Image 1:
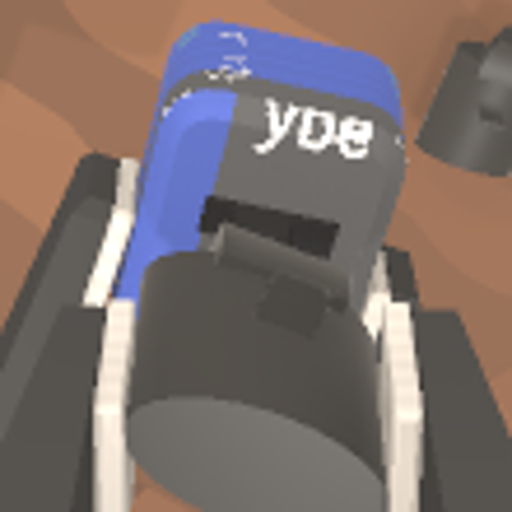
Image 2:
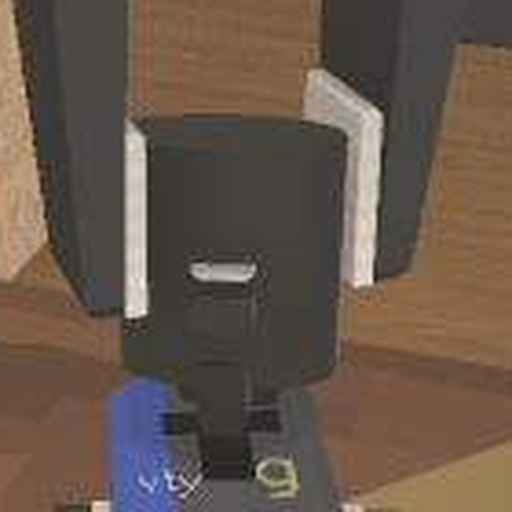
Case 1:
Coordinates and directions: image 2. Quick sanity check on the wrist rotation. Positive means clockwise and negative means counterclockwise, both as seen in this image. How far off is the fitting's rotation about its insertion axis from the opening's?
10°

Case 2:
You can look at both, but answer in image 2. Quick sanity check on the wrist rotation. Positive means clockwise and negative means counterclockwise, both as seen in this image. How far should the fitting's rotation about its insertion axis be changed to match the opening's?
-10°

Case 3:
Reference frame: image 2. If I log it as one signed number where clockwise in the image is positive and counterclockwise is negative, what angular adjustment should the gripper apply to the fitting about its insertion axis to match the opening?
-10°

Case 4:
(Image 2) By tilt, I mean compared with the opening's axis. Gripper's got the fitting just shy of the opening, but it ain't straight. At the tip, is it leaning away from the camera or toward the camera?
Toward
